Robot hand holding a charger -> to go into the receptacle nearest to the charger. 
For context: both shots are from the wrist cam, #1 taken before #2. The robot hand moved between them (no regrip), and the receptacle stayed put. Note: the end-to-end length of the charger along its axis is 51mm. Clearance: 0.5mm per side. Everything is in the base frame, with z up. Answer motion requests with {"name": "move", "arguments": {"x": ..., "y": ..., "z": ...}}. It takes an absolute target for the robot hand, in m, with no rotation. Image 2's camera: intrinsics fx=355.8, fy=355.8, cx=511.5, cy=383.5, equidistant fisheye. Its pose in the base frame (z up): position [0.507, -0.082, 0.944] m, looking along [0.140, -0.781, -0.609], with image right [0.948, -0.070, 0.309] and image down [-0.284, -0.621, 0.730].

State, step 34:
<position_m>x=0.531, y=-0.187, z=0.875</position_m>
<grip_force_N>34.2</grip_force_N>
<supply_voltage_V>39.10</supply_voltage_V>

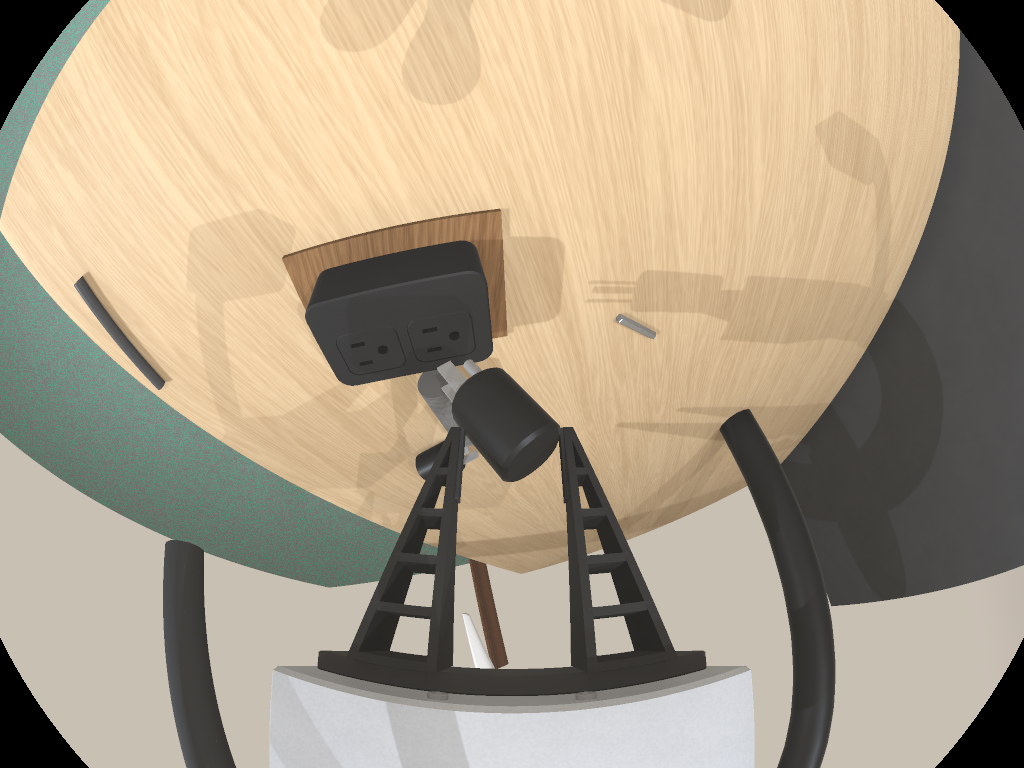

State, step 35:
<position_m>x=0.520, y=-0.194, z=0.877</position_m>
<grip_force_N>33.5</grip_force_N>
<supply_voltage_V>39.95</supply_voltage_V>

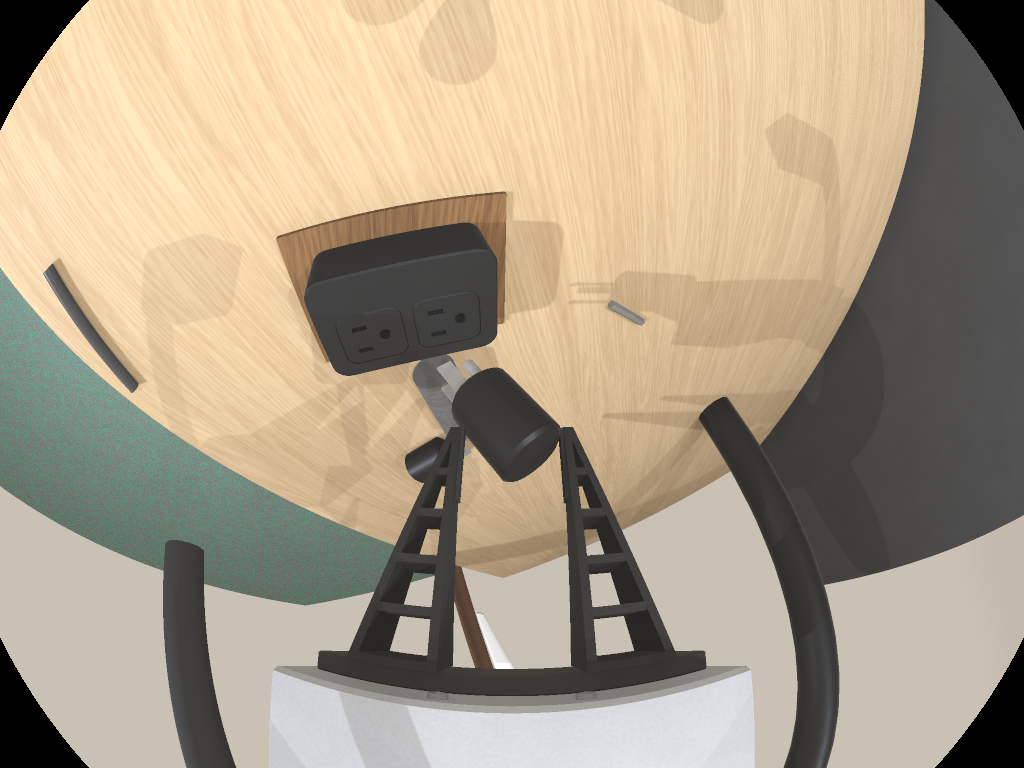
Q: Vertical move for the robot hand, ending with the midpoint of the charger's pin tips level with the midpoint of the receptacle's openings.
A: {"name": "move", "arguments": {"x": 0.520, "y": -0.194, "z": 0.852}}
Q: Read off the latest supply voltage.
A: 39.95 V
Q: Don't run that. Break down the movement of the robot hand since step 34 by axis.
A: x=-0.011, y=-0.007, z=0.002
